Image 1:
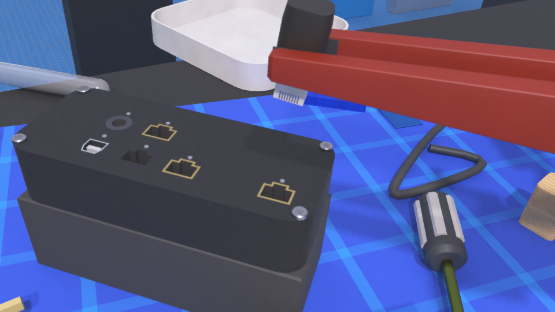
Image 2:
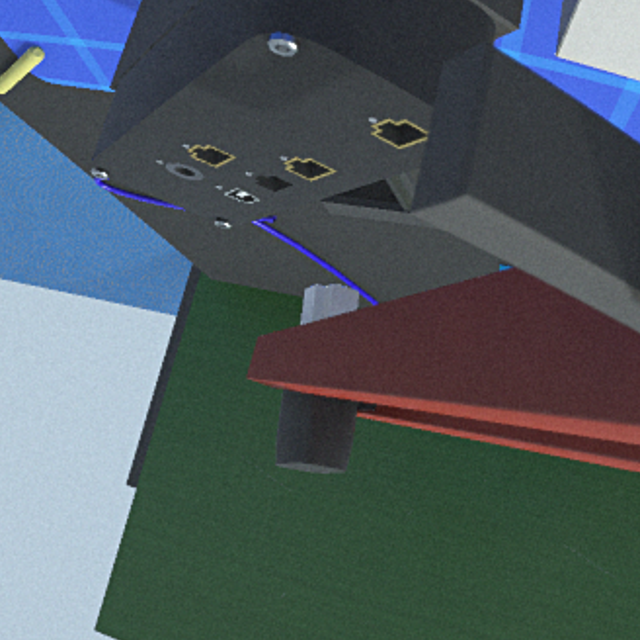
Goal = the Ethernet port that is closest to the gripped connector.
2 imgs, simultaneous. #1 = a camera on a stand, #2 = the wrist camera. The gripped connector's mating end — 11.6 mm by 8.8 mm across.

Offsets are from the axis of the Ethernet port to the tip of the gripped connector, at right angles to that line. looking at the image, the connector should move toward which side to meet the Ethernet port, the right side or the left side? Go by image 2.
the right side
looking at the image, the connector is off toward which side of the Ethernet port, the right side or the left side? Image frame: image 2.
the left side
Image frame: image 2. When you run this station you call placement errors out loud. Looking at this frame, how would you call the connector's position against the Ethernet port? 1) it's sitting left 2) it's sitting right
1
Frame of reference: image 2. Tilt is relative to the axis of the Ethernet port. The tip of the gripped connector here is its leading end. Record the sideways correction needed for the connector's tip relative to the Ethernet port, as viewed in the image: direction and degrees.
Right, 8.2°
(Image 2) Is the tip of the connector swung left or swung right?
It's swung left.
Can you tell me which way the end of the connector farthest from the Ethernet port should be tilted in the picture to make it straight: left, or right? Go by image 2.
Left
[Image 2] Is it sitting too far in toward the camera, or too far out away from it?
Too far in toward the camera
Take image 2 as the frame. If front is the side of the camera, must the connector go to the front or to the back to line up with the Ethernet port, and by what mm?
To the back, 3.7 mm.
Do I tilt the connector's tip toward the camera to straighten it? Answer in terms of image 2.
Yes.
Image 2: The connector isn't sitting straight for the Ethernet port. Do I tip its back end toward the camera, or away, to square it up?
Away
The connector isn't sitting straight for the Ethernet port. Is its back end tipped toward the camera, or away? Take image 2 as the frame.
Toward
